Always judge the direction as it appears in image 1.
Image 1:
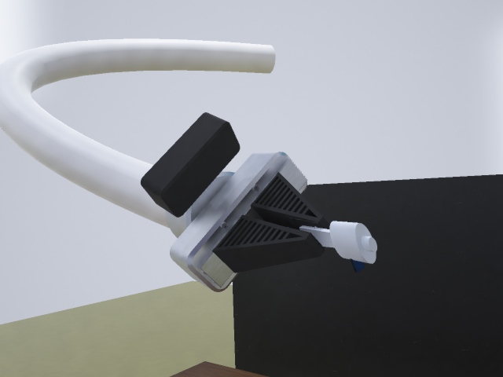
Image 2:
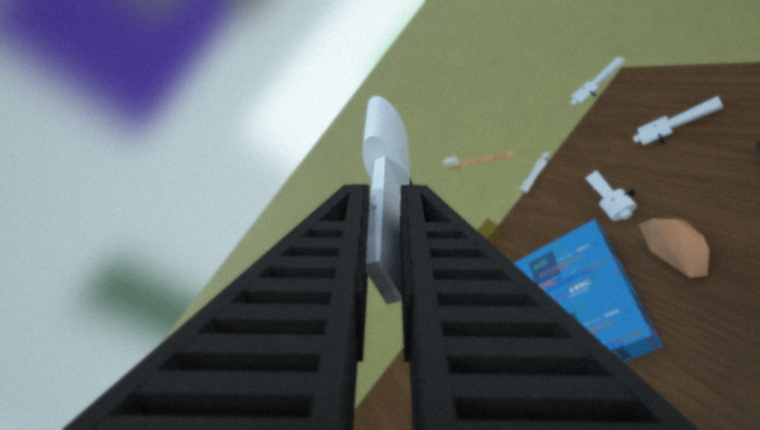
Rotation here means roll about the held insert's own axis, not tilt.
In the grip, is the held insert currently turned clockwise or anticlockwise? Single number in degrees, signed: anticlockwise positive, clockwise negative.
-23.1
